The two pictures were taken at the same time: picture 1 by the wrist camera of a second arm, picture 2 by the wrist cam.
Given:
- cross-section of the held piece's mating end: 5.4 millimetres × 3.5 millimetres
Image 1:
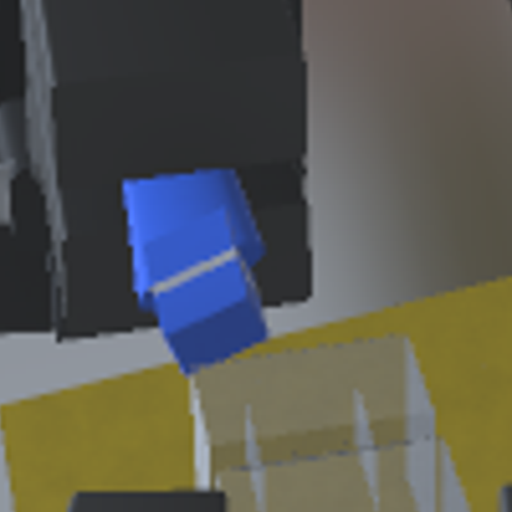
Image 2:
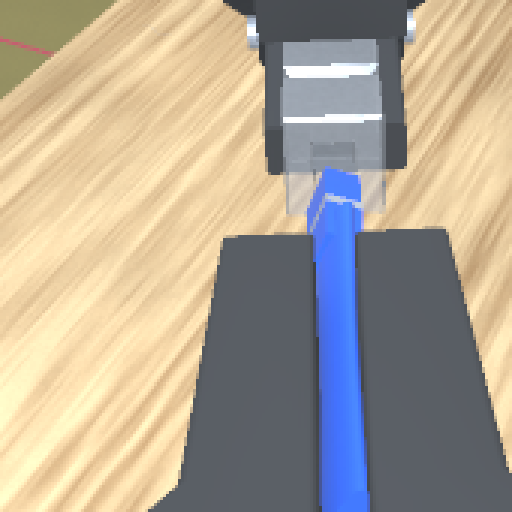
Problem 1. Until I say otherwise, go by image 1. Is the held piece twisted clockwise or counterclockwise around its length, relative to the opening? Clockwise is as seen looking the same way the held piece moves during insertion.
clockwise

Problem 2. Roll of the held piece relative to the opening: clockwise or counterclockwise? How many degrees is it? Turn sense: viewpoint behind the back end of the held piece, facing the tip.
clockwise, 21°

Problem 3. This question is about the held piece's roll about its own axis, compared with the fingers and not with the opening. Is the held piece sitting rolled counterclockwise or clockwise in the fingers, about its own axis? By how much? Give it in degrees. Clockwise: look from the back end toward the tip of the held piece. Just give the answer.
clockwise, 21°

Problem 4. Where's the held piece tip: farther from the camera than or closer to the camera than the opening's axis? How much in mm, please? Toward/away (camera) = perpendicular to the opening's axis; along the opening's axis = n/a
closer, 1 mm

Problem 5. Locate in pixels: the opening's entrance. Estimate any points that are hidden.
(300,418)

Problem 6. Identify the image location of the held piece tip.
(216,338)

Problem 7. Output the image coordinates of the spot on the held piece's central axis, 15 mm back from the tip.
(180,188)

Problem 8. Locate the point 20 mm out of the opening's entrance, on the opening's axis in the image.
(241,208)

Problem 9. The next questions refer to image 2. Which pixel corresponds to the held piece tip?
(333,191)

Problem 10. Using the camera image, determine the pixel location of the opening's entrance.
(334,168)

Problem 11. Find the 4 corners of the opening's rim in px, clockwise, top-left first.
(312,144), (354,142), (356,192), (314,194)

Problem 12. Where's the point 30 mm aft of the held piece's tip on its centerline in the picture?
(343,464)

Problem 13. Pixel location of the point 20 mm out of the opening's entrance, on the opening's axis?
(340,321)

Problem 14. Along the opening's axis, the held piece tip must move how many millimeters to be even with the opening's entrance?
8 mm

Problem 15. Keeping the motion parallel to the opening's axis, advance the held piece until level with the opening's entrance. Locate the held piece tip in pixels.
(331,139)

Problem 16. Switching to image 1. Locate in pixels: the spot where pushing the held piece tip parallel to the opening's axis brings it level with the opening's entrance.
(237,425)

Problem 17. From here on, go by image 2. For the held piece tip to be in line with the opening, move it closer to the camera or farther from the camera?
farther
